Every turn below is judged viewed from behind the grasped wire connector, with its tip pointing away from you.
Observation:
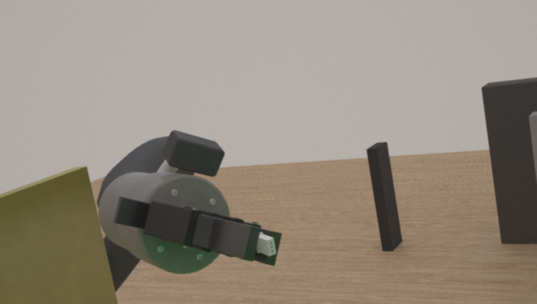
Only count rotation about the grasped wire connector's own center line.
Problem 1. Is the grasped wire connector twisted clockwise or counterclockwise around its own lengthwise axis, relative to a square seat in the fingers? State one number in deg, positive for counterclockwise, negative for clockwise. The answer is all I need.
-27.8

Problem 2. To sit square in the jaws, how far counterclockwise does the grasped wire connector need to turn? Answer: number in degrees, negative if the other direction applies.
+27.8
